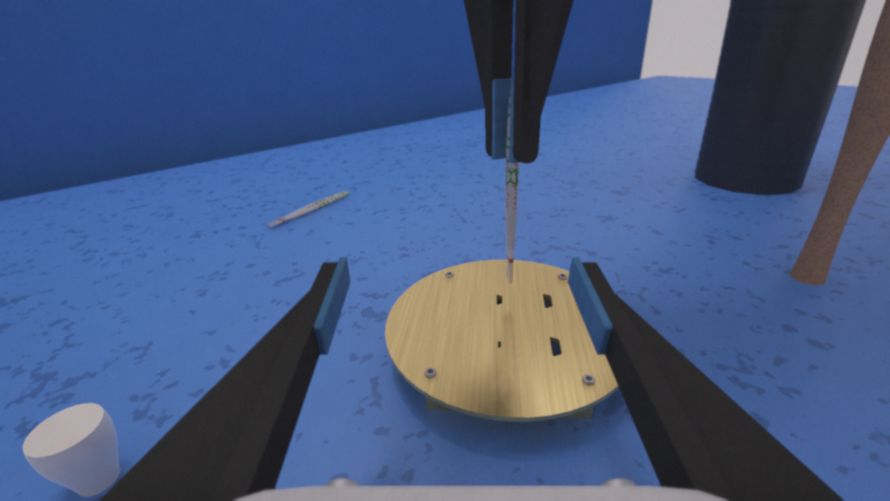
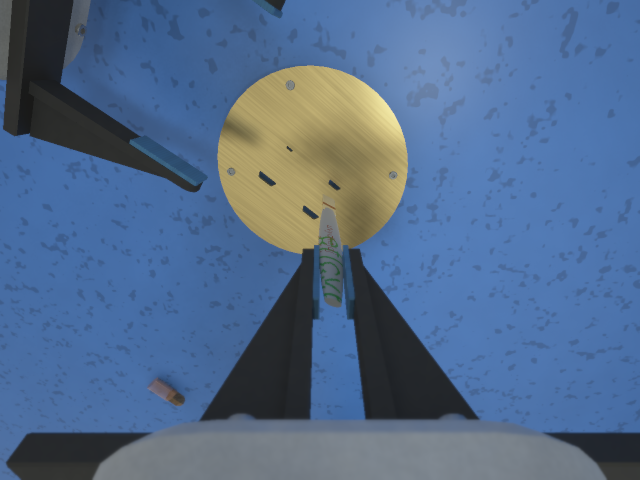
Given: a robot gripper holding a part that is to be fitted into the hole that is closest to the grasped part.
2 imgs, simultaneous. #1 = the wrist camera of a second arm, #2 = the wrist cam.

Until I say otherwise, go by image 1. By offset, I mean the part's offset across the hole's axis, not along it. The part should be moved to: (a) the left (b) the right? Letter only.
a
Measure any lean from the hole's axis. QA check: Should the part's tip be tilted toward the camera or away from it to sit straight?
The tip should be tilted 7° away from the camera.
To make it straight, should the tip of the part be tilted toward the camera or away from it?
The tip should be tilted 7° away from the camera.
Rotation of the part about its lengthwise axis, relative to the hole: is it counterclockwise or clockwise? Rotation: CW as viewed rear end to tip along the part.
Counterclockwise
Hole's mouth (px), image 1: x=499, y=299
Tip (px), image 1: x=509, y=280
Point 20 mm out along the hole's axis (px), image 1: x=499, y=263
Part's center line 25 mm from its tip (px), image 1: x=510, y=228
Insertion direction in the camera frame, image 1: [0.05, 0.88, 0.47]
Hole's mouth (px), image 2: x=334, y=185
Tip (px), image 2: x=327, y=198
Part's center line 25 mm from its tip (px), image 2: x=328, y=220
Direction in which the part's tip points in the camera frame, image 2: [0.00, -0.53, 0.85]
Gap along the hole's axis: 10.8 mm
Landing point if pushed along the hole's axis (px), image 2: x=329, y=191
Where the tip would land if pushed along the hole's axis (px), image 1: x=509, y=299
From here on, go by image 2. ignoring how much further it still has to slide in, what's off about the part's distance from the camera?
it's too far
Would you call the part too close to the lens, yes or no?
No
